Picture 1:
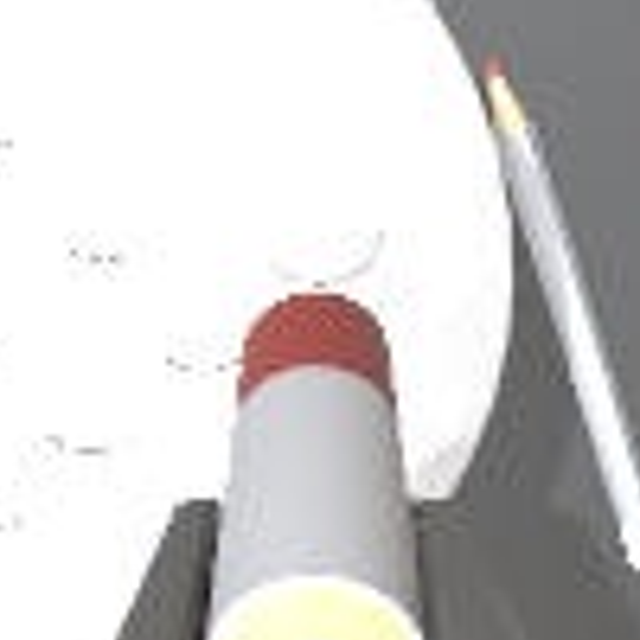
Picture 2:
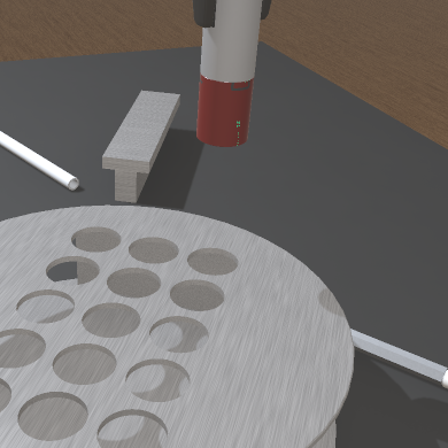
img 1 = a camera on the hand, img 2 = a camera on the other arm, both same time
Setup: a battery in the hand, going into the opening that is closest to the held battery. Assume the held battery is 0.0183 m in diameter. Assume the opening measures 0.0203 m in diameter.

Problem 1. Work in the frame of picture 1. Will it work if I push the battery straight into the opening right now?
Yes. It's lined up and straight, so guide it straight in.
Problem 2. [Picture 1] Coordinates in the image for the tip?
[315, 359]
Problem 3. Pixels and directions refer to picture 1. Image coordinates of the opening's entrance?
[320, 226]
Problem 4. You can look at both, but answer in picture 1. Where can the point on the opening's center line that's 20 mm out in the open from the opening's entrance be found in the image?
[320, 269]
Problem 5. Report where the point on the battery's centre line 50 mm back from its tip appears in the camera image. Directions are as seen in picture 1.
[315, 576]
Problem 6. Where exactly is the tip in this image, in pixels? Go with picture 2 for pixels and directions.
[221, 137]
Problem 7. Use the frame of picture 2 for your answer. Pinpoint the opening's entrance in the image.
[212, 261]
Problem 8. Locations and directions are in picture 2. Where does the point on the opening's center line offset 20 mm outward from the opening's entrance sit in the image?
[216, 216]
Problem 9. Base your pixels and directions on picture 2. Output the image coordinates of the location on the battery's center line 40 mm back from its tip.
[231, 21]
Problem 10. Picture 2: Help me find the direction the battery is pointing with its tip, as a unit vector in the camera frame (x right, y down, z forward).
[-0.06, 0.83, 0.56]
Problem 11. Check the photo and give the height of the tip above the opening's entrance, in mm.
52.4 mm
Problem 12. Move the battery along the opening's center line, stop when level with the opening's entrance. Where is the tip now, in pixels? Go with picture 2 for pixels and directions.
[211, 261]
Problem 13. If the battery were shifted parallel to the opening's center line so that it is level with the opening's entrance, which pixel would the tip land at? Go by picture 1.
[315, 226]
